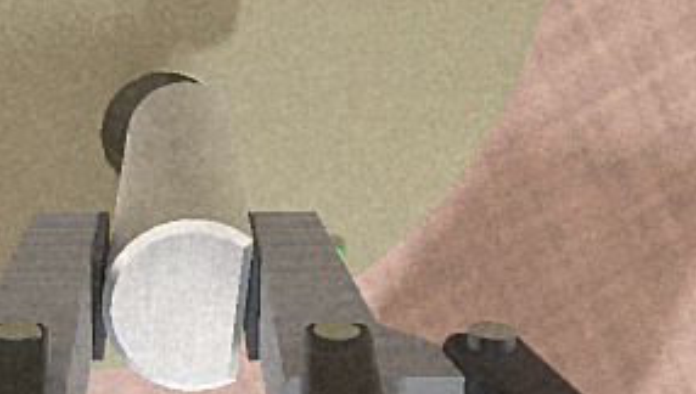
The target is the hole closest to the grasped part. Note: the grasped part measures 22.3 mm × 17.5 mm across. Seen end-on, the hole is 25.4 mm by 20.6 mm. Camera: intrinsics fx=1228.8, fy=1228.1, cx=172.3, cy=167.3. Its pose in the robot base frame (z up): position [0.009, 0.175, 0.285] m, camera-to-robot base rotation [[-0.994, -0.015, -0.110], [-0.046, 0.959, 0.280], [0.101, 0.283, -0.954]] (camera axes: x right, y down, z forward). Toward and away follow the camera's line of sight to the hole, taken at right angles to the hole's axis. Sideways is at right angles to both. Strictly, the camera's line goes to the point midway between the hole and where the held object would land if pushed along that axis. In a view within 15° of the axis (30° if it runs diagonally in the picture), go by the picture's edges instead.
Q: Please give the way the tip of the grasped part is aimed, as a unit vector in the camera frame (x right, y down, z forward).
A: [0.00, -0.26, 0.97]

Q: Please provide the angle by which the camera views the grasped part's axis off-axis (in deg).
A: 14°

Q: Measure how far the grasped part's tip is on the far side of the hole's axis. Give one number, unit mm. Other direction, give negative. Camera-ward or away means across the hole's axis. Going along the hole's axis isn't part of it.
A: -1.6

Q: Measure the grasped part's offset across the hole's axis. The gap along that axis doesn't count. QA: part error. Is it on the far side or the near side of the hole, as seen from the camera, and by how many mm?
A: Near side, 1.6 mm

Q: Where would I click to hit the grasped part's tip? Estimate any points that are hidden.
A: [185, 138]

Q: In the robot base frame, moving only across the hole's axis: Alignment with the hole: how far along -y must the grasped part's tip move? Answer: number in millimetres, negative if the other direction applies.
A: -2.9

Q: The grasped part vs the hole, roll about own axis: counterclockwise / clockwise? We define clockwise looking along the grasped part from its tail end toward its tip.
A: Clockwise

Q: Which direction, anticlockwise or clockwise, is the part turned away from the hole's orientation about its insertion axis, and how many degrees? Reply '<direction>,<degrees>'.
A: clockwise,6

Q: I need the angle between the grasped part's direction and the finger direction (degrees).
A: 0°

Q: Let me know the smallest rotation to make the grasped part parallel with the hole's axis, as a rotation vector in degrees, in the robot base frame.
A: [-1, -6, 0]

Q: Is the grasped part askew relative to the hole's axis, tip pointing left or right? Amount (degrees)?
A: Right, 5°

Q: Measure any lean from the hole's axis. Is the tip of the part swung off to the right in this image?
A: Yes.

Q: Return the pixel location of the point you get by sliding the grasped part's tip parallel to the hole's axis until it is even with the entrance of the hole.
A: [178, 120]

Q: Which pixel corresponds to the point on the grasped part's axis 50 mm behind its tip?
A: [189, 216]

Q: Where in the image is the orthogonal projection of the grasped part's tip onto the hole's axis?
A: [171, 152]

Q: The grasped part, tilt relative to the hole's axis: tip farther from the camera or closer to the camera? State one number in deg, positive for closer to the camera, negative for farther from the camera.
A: -3

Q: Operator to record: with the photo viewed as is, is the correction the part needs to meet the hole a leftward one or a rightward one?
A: Leftward

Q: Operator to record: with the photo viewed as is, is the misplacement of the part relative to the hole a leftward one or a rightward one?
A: Rightward

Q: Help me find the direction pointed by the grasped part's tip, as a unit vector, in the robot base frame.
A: [-0.10, 0.02, -0.99]

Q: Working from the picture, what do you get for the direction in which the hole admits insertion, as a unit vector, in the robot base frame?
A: [0.00, 0.00, -1.00]
